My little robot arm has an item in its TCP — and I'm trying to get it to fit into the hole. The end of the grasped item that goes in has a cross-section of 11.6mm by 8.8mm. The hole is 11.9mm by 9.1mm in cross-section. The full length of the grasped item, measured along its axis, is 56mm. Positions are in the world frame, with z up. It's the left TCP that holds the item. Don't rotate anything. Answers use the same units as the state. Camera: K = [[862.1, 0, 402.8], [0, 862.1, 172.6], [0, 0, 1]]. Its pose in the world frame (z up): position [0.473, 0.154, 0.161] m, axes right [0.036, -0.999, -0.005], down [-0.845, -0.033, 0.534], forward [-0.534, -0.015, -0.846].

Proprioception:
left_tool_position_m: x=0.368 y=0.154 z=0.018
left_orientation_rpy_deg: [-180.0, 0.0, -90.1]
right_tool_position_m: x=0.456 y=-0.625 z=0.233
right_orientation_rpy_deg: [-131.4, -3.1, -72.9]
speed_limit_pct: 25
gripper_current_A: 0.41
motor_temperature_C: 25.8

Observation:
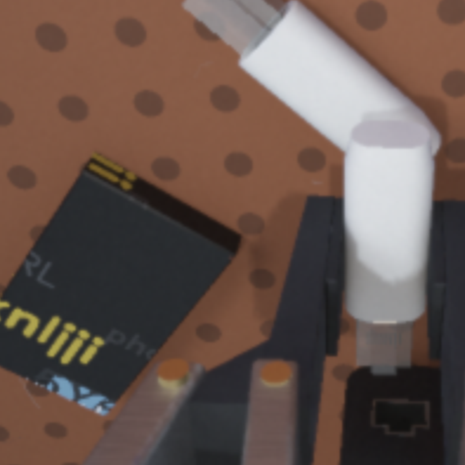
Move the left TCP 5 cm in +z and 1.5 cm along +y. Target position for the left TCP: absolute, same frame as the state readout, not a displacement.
x=0.368 y=0.169 z=0.068
